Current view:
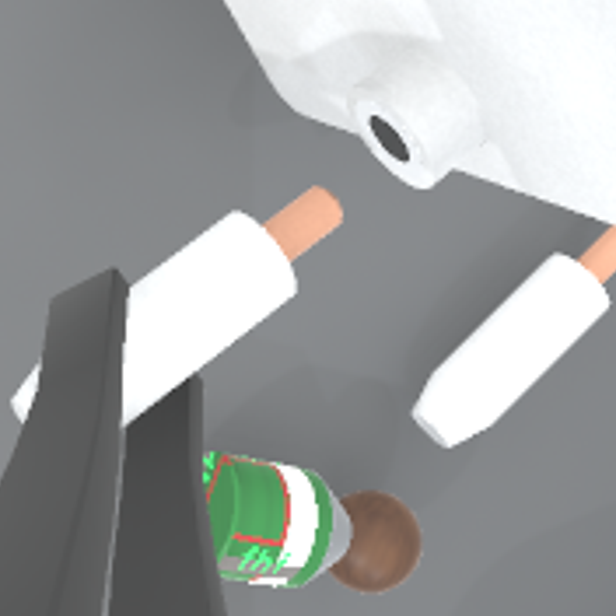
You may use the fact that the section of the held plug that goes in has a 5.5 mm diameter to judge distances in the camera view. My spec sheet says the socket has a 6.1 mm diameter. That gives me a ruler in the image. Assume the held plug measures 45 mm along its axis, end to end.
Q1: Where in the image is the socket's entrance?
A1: [389, 138]

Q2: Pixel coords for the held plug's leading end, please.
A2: [331, 201]

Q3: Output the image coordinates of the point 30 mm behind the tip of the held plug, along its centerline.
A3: [135, 350]

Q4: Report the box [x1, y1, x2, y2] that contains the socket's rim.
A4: [369, 115, 409, 162]

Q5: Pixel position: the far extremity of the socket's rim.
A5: [381, 145]

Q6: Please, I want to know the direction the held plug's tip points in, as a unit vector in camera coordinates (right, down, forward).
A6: [0.77, -0.59, 0.26]

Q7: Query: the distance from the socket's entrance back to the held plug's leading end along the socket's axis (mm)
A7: 2.4 mm

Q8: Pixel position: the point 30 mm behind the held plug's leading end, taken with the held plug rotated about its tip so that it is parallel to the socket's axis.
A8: [138, 362]

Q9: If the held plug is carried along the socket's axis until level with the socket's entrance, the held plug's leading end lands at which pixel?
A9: [346, 189]

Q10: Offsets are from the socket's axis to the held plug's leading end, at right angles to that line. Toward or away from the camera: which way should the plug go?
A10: Toward the camera

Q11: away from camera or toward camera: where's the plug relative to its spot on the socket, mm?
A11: away from camera, 22.0 mm

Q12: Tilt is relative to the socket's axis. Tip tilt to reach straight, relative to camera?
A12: 6.8° toward the camera.

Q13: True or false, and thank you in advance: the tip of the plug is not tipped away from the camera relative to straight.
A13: False

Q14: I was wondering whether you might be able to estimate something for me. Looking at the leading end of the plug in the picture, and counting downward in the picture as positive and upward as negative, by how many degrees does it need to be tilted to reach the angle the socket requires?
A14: -2.5°

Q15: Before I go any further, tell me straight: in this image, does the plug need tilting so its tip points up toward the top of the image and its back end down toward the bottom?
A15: Yes
